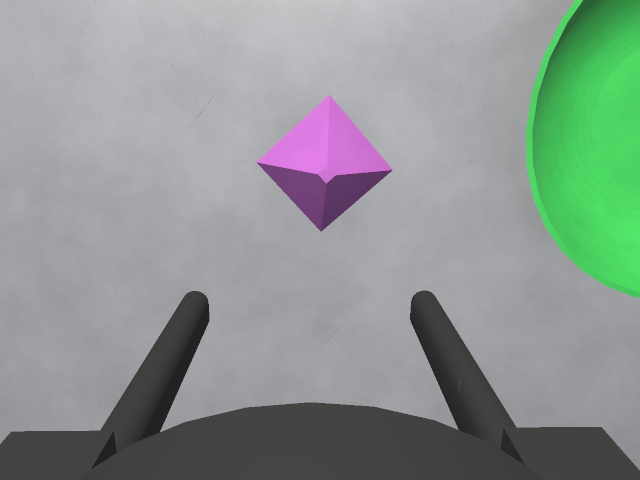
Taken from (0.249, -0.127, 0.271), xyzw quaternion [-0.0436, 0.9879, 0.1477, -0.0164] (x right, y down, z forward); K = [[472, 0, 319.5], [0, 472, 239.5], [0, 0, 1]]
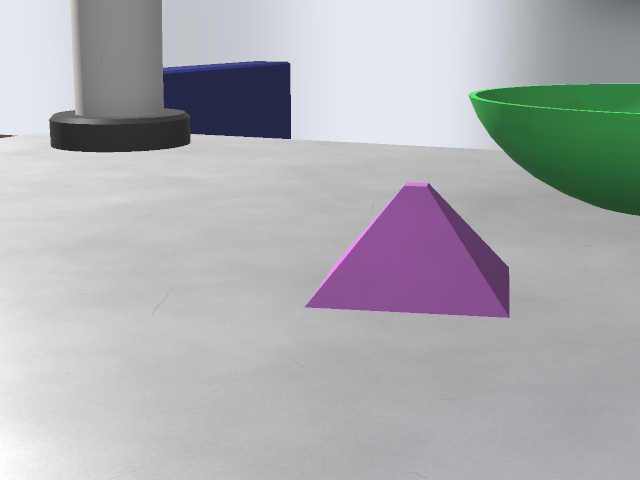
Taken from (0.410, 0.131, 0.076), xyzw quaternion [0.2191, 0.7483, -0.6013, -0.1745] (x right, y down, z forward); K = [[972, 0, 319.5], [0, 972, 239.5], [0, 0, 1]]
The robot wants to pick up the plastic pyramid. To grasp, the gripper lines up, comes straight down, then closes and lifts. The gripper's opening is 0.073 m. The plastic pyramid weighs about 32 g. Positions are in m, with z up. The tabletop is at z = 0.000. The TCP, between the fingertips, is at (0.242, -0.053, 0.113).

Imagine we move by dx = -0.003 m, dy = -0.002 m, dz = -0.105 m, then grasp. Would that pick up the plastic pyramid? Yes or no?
No

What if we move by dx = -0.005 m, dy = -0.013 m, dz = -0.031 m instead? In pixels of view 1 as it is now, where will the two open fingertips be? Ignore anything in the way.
(238, 248) and (411, 248)

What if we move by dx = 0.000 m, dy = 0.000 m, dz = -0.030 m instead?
(224, 278) and (395, 278)

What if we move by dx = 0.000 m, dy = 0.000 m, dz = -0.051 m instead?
(232, 261) and (387, 261)
